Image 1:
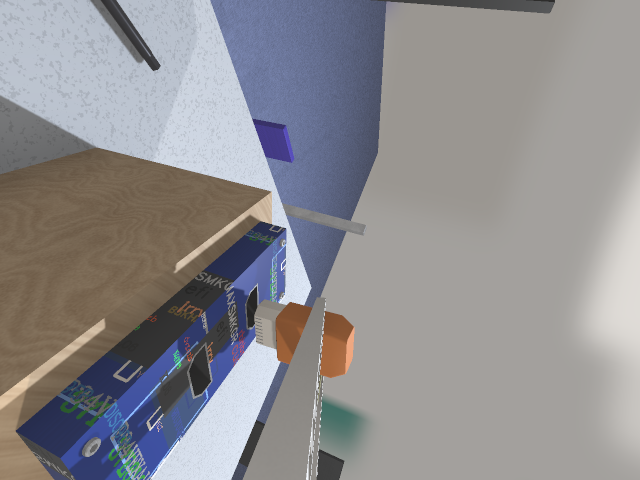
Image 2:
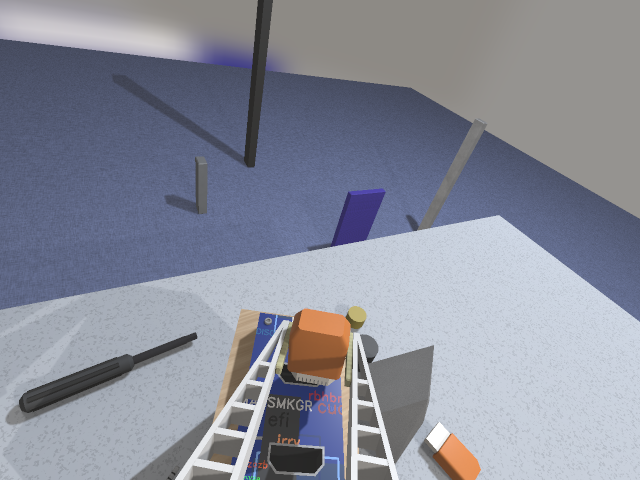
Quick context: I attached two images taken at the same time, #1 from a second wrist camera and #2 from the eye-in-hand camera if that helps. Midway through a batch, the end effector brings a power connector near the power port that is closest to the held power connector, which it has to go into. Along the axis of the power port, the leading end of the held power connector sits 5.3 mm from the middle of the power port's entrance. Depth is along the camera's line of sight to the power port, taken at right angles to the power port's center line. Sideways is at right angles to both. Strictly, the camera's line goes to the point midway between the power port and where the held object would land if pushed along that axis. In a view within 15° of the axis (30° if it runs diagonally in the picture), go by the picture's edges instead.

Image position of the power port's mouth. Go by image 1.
[252, 309]
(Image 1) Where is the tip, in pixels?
[260, 323]
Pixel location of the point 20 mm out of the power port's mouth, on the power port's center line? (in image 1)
[290, 323]
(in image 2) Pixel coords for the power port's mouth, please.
[301, 374]
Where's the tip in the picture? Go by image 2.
[313, 374]
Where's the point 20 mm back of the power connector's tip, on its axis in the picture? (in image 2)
[316, 353]
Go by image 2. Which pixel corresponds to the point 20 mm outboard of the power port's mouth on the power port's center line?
[309, 353]
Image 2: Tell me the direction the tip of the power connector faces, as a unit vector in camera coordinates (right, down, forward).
[-0.11, 0.77, 0.63]
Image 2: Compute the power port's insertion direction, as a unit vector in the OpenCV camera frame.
[-0.23, 0.77, 0.60]
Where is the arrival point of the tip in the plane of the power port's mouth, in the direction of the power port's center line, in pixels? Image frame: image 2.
[311, 379]
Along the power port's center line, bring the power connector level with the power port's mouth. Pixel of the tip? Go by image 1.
[250, 320]
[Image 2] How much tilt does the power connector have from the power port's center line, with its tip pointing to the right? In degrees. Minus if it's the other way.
6
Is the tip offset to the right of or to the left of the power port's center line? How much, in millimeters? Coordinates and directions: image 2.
5.6 mm right
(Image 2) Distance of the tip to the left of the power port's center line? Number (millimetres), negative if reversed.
-5.6
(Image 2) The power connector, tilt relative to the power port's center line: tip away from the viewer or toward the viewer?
away
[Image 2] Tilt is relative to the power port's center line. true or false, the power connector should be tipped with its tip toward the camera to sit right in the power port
true
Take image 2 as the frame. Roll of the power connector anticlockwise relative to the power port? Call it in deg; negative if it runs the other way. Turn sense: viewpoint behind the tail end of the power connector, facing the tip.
-8
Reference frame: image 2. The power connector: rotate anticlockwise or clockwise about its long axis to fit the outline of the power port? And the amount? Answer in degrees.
8° anticlockwise
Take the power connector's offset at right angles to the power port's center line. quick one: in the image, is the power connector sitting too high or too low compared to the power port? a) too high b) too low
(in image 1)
b
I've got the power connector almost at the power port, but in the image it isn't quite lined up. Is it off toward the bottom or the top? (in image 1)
bottom
